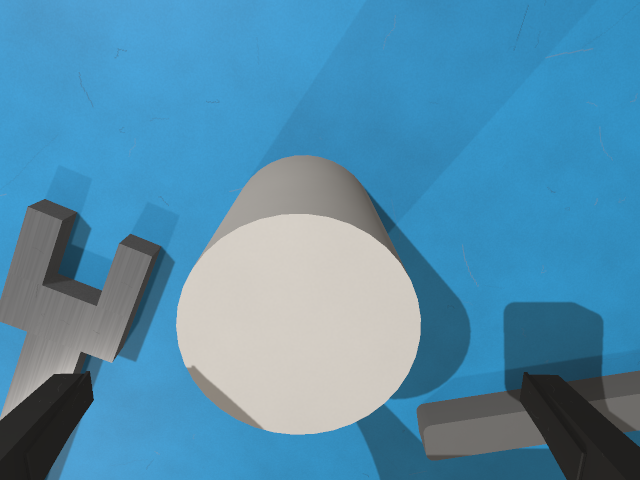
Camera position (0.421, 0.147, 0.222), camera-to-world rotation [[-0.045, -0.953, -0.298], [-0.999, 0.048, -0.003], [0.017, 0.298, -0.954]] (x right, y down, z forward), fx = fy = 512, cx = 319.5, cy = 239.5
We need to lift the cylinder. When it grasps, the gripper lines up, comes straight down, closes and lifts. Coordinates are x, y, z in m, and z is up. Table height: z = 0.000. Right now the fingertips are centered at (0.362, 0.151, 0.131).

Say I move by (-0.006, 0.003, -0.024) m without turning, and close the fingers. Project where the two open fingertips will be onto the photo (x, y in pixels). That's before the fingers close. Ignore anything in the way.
(123, 350) and (469, 351)

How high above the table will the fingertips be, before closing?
0.107 m

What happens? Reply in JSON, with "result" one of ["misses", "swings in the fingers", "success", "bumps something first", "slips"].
{"result": "misses"}

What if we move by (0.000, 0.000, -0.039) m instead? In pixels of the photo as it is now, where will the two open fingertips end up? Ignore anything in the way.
(150, 304) and (465, 305)

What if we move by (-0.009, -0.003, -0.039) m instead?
(164, 335) and (474, 336)
